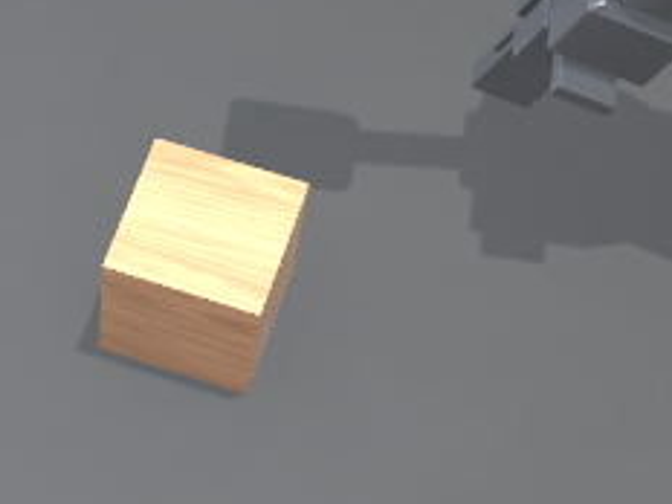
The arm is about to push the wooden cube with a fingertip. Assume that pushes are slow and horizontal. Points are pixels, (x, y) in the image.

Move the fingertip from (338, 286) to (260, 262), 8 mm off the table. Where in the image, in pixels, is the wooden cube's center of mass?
(201, 267)

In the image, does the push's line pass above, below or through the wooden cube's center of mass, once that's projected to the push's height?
Above it

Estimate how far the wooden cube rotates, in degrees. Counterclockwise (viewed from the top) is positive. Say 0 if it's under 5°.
21
